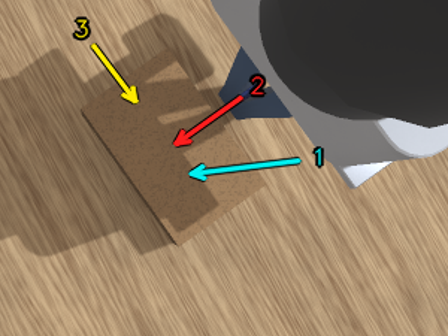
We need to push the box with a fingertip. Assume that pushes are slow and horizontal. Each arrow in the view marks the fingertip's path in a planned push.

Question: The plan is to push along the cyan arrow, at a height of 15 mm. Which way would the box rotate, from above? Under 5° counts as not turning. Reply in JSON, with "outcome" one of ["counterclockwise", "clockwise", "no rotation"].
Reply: {"outcome": "clockwise"}

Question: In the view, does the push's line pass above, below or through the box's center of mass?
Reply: Below it

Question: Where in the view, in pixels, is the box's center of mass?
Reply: (170, 148)

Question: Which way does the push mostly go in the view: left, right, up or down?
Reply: left

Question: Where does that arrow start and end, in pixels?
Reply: From (298, 160) to (191, 173)
